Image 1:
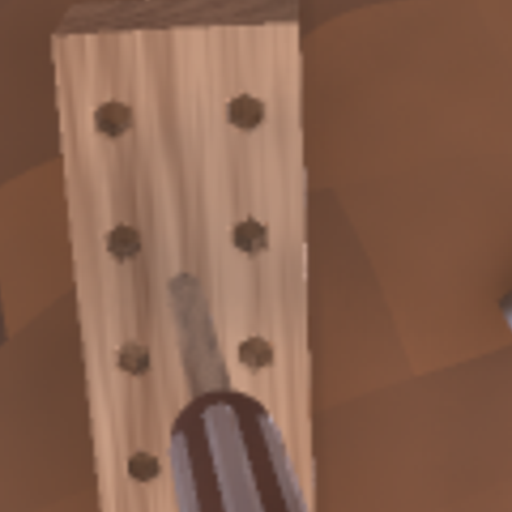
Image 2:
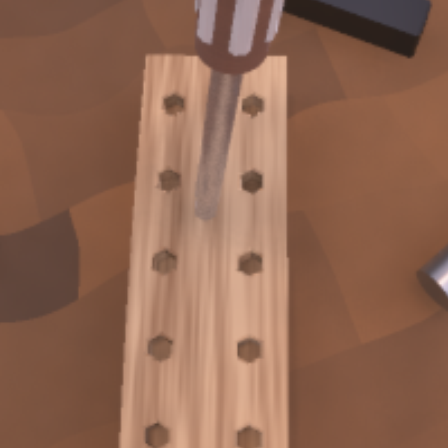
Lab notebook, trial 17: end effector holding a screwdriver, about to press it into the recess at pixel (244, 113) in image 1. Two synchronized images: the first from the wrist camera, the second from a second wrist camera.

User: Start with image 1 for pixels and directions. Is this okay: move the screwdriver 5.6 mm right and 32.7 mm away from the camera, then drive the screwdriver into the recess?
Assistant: Not yet. That move goes the wrong way. Swing the screwdriver's tail end 7° left and 8° away from the camera, pivoting on its tip. Shift the screwdriver 5.6 mm right and 32.7 mm towards the camera. Then guide it straight in.
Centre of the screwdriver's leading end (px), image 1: (184,288)
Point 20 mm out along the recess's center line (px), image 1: (240,149)
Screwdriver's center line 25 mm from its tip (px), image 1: (194,330)
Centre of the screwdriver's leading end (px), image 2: (205,210)
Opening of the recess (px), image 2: (252,104)
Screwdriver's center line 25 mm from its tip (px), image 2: (212,166)
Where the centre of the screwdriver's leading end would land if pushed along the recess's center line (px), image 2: (205,211)
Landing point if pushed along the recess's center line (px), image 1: (184,286)
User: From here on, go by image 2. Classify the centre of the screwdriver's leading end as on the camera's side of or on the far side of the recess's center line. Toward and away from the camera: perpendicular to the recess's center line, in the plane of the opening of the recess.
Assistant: Camera's side
